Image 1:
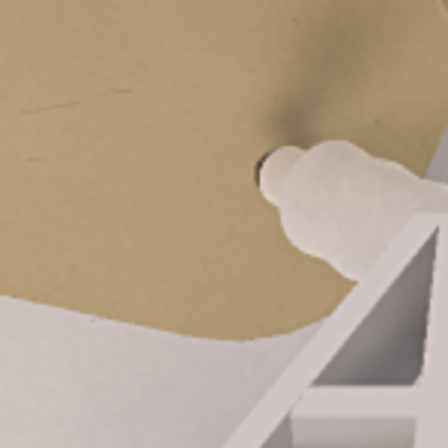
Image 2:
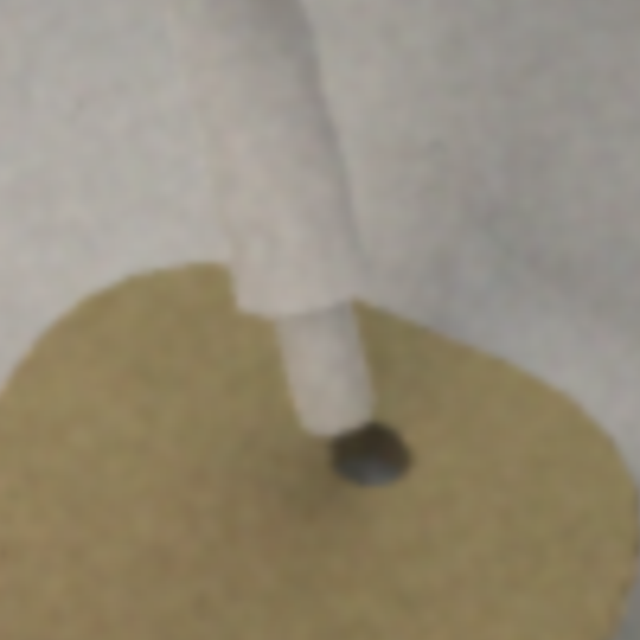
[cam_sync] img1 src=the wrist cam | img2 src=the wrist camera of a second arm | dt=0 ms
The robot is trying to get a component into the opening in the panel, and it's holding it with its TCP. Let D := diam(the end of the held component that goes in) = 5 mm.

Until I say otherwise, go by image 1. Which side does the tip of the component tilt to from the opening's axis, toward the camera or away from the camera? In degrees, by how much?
Away, 21 degrees
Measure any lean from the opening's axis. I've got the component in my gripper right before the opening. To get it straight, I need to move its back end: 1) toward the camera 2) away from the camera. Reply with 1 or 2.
2
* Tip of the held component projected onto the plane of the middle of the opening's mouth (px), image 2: (336, 451)
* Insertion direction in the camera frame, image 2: [-0.02, 0.77, 0.64]
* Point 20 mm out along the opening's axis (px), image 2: (391, 239)
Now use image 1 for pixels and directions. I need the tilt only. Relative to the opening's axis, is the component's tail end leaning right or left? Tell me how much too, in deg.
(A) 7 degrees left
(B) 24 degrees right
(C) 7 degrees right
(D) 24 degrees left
B
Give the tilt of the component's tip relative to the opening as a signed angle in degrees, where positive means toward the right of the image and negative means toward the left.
-24°
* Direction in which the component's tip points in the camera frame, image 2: [0.24, 0.95, 0.20]
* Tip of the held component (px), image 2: (339, 420)
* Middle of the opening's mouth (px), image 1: (285, 174)
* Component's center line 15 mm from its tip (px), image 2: (284, 204)
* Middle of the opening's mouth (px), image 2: (369, 453)
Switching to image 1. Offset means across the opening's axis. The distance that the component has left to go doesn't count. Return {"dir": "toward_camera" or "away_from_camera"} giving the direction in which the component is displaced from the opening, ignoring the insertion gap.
{"dir": "toward_camera"}
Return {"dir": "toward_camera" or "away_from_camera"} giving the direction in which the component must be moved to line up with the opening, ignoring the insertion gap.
{"dir": "away_from_camera"}
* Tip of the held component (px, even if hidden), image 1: (282, 174)
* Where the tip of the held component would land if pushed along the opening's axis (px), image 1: (282, 153)
